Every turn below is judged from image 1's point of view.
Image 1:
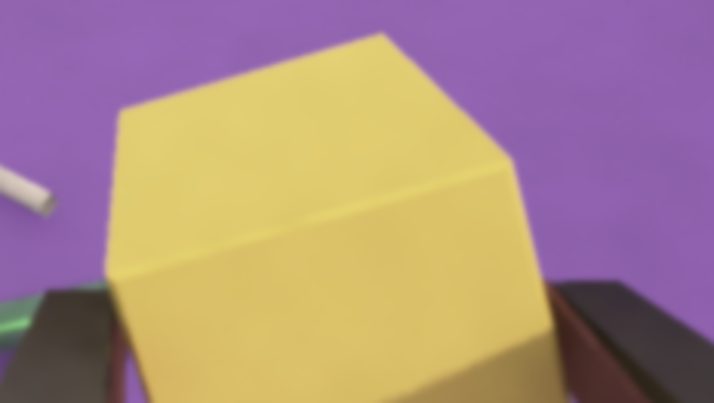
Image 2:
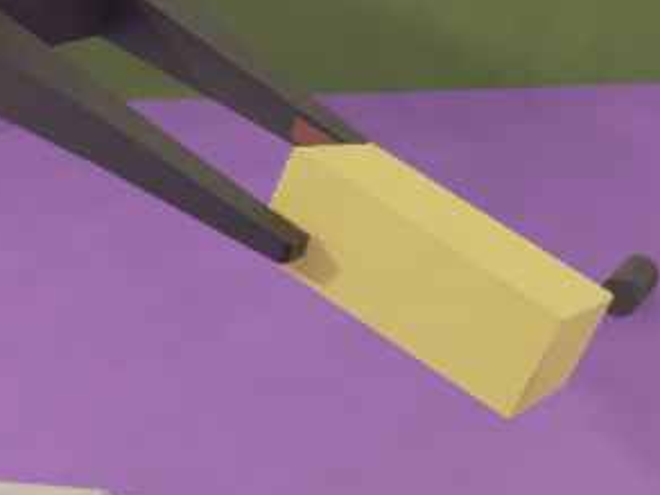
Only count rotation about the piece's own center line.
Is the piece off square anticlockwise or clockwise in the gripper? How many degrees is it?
15.6 degrees anticlockwise

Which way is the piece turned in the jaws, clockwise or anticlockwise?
Anticlockwise
